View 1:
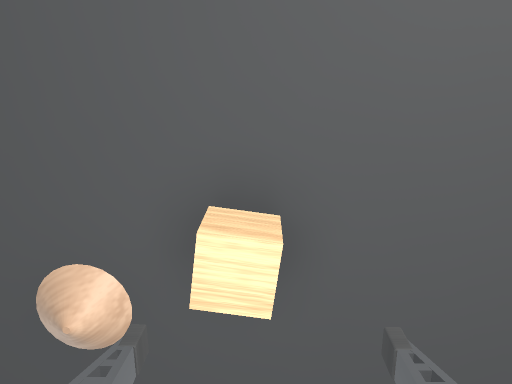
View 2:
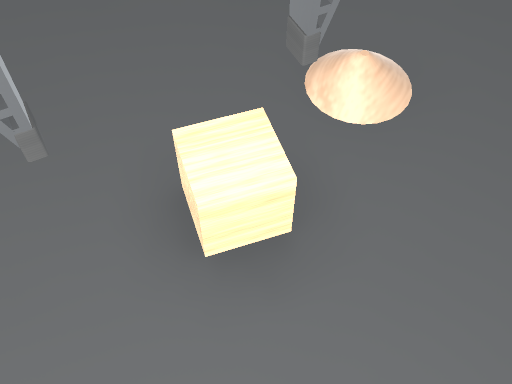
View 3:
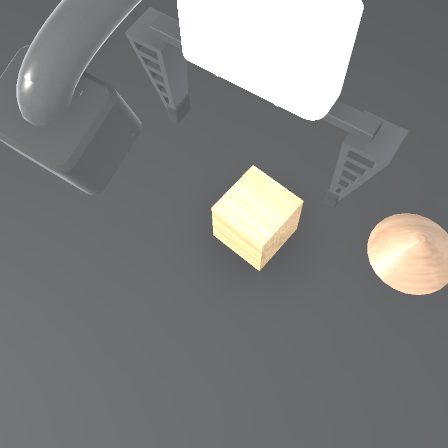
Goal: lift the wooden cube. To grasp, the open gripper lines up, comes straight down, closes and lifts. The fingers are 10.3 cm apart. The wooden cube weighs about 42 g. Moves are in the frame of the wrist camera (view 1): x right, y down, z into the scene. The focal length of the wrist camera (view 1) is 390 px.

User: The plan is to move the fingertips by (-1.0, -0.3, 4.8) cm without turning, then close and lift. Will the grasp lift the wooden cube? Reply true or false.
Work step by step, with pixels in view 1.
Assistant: Open fingertips: (154, 300) and (336, 302)
Their height above the table: 1.7 cm
Way in: clear.
The fingers overlap it by 2.4 cm from their tips.
They meet a corner or a slope.
That's too steep for friction to hold.
Answer: false
